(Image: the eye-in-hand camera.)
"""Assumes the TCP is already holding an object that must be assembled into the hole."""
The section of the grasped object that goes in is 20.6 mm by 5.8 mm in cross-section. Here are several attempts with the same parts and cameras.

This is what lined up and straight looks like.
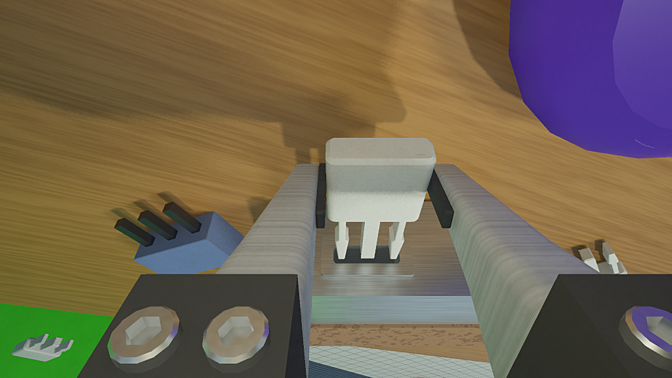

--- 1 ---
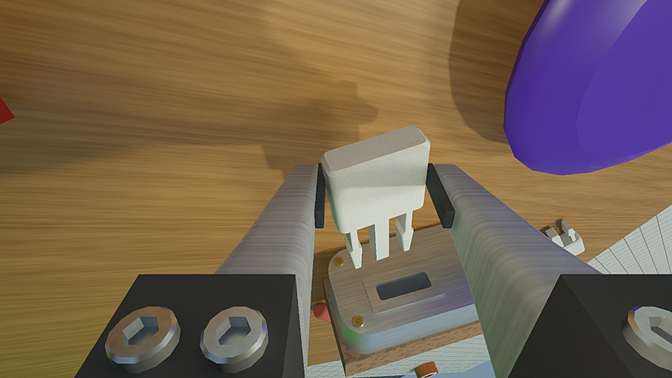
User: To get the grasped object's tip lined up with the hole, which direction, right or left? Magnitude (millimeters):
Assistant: 10.7 mm right
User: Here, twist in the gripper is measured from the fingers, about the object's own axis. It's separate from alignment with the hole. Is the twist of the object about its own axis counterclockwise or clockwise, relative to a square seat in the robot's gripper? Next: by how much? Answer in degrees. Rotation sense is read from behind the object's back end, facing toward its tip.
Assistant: 18 degrees counterclockwise
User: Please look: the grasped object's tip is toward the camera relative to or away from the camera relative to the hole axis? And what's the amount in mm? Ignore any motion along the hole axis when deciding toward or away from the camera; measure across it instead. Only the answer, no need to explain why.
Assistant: 5.9 mm toward
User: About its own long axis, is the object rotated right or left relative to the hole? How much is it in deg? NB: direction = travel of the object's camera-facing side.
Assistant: 3 degrees right
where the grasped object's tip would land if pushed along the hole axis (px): [373, 292]
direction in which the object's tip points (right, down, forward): [0.11, 0.66, 0.75]

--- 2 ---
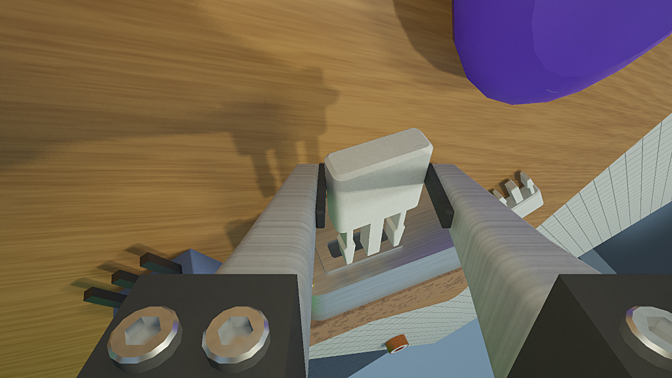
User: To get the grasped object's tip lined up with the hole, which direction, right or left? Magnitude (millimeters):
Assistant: 4.2 mm left
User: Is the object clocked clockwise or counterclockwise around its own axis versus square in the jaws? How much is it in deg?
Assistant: 22 degrees counterclockwise
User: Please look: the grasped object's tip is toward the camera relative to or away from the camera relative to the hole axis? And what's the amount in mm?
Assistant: 6.2 mm toward
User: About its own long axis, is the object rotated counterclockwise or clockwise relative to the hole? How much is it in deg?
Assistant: 1 degree counterclockwise
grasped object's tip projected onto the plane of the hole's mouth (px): [367, 258]
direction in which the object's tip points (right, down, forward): [0.03, 0.62, 0.79]

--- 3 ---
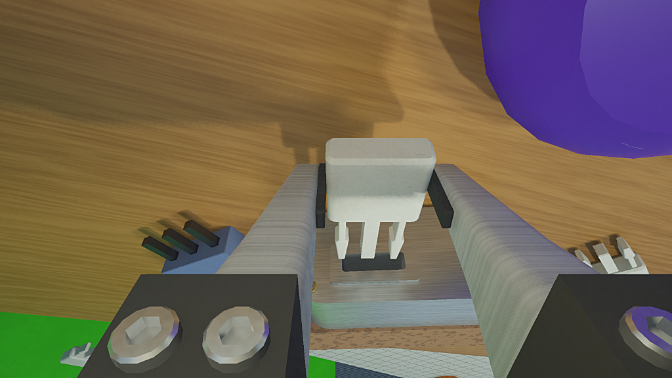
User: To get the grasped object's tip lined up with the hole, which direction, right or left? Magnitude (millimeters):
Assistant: 2.0 mm right
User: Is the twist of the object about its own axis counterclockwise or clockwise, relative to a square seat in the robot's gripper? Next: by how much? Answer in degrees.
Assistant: 0 degrees
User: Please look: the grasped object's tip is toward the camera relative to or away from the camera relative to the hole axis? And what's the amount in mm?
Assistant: 0.9 mm toward
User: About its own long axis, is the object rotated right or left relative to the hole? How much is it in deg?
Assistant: 0 degrees
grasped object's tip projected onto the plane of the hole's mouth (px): [367, 264]
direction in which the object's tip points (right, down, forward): [0.00, 0.65, 0.76]

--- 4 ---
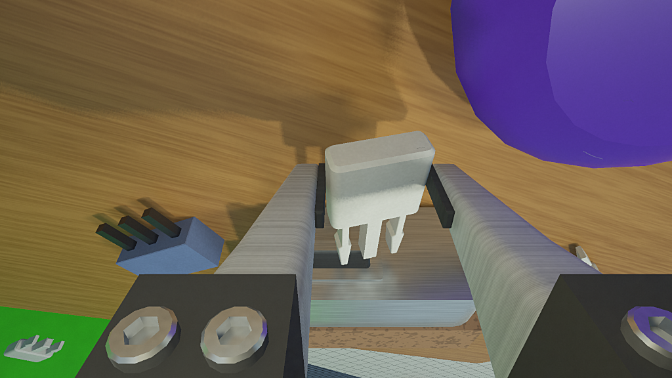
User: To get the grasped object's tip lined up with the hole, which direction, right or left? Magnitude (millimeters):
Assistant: 9.3 mm left
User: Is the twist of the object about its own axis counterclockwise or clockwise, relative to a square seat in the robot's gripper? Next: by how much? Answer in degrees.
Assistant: 14 degrees counterclockwise
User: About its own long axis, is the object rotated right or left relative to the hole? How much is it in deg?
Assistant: 14 degrees right
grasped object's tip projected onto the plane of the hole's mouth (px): [365, 260]
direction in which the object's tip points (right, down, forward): [0.00, 0.65, 0.76]

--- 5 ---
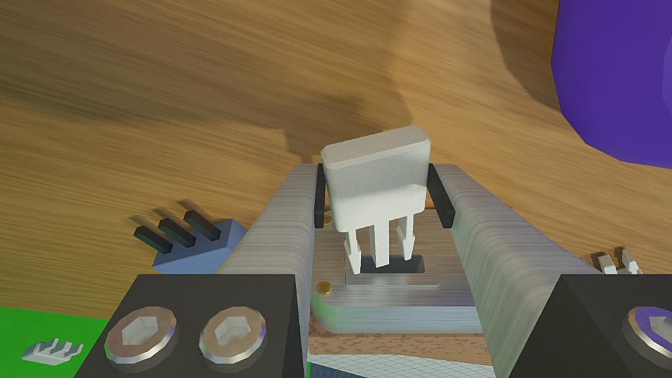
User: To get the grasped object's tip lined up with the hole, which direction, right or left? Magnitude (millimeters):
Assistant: 3.7 mm right
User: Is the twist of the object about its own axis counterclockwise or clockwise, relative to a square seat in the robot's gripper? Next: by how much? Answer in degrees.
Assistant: 14 degrees counterclockwise
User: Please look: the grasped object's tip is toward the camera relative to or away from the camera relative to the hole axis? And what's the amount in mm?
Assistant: 1.7 mm toward
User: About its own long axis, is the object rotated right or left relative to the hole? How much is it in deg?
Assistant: 14 degrees right
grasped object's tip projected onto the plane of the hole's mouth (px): [378, 265]
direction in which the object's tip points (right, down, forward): [0.11, 0.72, 0.68]

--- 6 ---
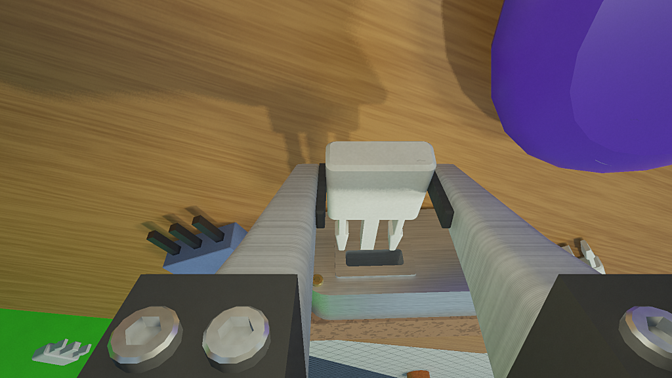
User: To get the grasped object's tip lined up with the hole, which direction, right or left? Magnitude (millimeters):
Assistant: 3.5 mm right
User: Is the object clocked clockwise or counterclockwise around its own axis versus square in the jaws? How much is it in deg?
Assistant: 0 degrees
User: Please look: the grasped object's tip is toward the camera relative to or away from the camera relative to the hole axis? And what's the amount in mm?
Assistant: 4.8 mm toward
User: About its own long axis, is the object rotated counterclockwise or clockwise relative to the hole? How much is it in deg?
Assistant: 2 degrees clockwise
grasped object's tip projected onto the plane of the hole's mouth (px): [363, 267]
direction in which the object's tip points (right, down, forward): [0.00, 0.57, 0.82]

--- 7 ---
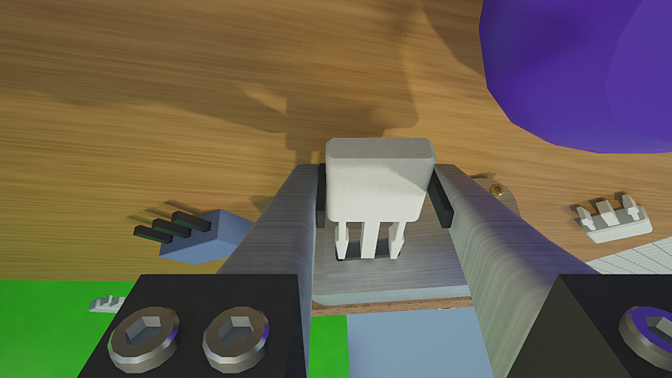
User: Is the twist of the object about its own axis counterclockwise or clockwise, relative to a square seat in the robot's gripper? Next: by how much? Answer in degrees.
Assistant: 0 degrees
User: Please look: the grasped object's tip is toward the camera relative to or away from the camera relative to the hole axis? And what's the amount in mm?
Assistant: 1.8 mm toward
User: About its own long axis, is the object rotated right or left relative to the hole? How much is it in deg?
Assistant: 2 degrees left
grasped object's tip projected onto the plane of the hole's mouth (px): [367, 254]
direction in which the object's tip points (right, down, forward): [0.00, 0.65, 0.76]
